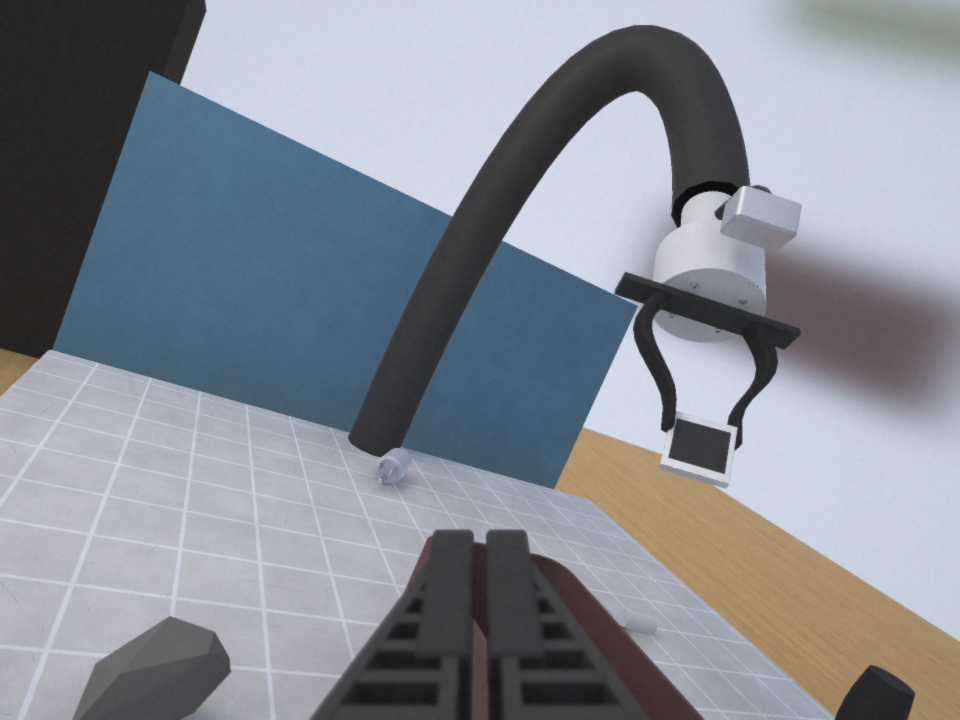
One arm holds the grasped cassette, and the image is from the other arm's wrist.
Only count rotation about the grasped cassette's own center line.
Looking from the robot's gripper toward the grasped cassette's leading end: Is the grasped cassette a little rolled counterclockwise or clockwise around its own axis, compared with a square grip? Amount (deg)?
clockwise, 15°
